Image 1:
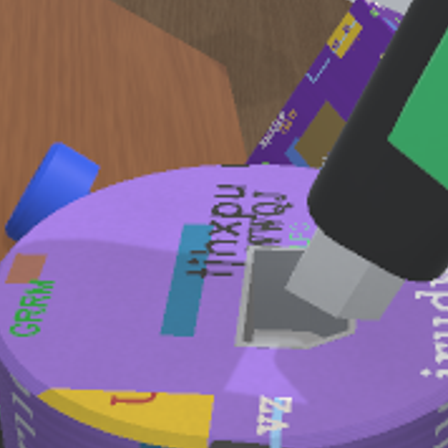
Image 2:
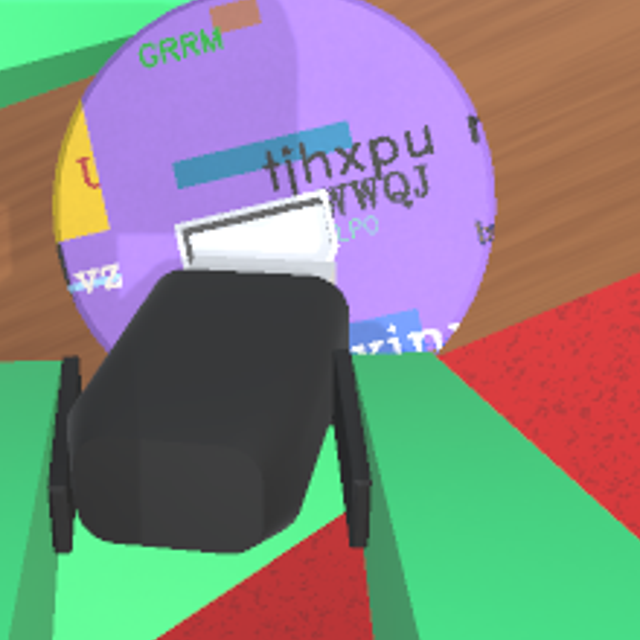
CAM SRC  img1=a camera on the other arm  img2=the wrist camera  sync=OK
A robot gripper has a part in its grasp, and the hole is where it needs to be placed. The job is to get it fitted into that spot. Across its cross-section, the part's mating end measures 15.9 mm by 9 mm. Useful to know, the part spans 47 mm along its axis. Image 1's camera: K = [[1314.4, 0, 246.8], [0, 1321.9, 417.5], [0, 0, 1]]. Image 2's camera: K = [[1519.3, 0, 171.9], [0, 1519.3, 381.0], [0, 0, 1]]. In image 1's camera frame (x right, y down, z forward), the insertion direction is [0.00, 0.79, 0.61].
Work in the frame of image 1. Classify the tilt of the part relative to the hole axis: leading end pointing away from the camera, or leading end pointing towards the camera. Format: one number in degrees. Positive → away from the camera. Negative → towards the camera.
14
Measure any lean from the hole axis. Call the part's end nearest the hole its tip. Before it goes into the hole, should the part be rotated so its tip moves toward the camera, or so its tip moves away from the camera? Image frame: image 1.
It should be rotated so its tip moves toward the camera.
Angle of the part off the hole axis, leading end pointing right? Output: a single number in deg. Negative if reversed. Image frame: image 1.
-21
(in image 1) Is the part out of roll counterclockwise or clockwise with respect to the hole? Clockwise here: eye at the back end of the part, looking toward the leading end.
clockwise
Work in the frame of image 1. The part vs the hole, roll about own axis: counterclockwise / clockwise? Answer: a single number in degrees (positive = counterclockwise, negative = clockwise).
-15
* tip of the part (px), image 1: (352, 262)
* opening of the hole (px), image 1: (298, 295)
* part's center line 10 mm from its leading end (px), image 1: (397, 189)
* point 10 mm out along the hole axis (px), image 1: (300, 203)
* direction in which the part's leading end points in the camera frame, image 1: [-0.34, 0.56, 0.75]
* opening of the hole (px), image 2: (260, 253)
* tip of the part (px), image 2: (266, 295)
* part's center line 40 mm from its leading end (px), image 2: (185, 460)
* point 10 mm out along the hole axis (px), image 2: (255, 247)
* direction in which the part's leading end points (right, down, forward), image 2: [0.24, -0.42, 0.88]
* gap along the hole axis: 0.40 cm
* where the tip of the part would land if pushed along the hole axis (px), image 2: (268, 296)
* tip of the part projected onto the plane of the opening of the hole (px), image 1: (350, 298)
